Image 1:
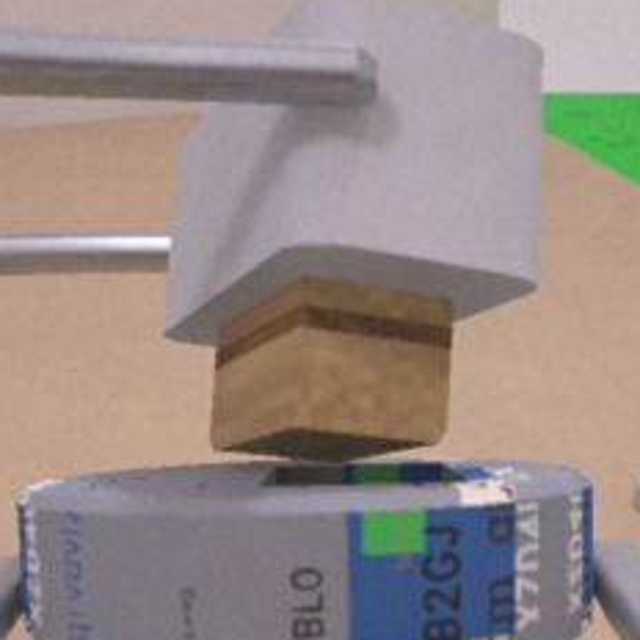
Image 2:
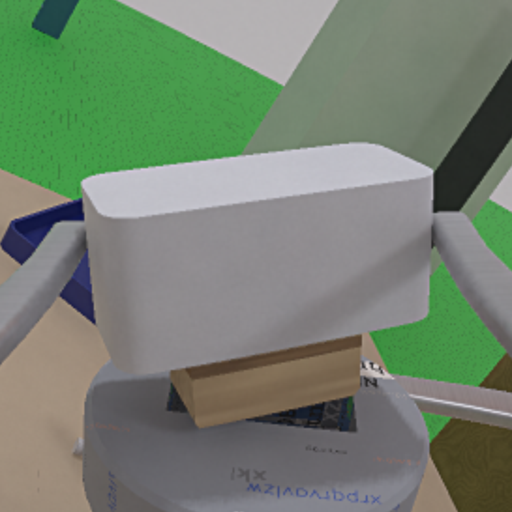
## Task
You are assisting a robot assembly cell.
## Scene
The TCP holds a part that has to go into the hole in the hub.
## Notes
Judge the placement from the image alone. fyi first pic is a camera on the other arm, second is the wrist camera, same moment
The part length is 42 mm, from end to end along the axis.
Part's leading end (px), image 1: x=317, y=447
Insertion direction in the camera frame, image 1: [0.04, 0.99, 0.16]
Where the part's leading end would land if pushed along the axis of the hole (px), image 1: x=318, y=473
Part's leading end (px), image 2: x=263, y=391
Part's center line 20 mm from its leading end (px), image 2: x=260, y=294
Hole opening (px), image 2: x=263, y=389
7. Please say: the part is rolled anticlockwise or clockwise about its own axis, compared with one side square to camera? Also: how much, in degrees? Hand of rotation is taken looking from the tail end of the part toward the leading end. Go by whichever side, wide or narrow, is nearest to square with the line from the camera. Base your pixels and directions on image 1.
20° anticlockwise
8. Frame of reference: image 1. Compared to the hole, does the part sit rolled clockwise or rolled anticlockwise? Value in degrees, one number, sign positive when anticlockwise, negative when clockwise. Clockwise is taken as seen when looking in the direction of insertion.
21
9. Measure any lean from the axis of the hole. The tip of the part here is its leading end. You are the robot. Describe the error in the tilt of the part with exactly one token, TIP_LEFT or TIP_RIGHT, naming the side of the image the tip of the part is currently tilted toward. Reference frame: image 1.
TIP_LEFT
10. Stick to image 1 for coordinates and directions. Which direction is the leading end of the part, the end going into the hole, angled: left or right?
left
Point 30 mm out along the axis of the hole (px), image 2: x=285, y=253
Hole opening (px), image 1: x=360, y=472
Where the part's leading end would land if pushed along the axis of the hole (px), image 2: x=261, y=403
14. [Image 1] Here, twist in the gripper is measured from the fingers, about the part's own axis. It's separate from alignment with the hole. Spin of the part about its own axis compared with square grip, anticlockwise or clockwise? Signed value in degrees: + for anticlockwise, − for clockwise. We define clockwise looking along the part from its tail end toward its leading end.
21
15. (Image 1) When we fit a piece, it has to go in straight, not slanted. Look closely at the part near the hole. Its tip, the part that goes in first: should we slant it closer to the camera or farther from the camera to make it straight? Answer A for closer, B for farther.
B
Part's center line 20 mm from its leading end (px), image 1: x=328, y=279
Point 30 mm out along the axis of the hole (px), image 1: x=352, y=213
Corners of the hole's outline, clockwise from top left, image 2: x=177, y=348, x=350, y=369, x=357, y=433, x=165, y=410
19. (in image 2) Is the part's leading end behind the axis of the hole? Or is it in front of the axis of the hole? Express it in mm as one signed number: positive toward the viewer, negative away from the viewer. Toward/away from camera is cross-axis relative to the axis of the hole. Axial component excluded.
5
